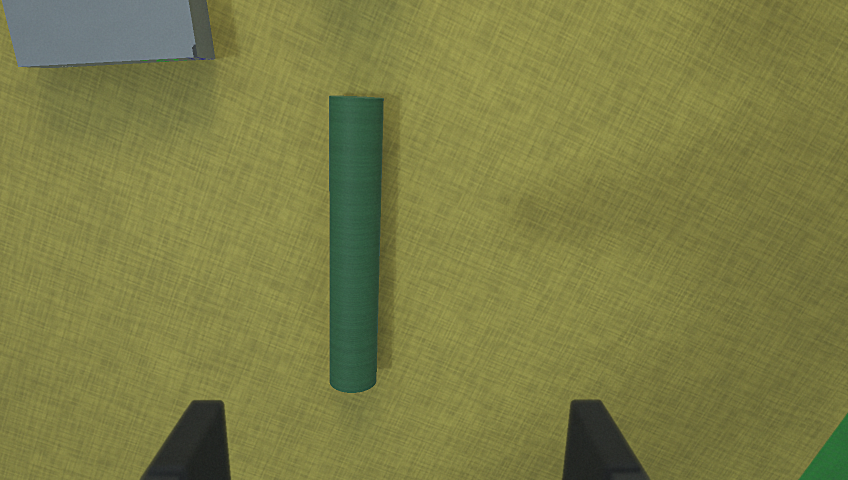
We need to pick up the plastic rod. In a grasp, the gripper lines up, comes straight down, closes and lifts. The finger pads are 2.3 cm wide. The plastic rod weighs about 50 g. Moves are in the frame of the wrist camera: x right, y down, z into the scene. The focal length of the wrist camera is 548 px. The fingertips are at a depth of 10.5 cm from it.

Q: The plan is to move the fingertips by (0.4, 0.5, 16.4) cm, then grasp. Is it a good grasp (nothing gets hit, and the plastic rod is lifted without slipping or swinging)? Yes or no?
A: No

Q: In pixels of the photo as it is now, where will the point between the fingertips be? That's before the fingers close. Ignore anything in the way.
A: (421, 335)

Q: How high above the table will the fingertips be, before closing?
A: 0.6 cm
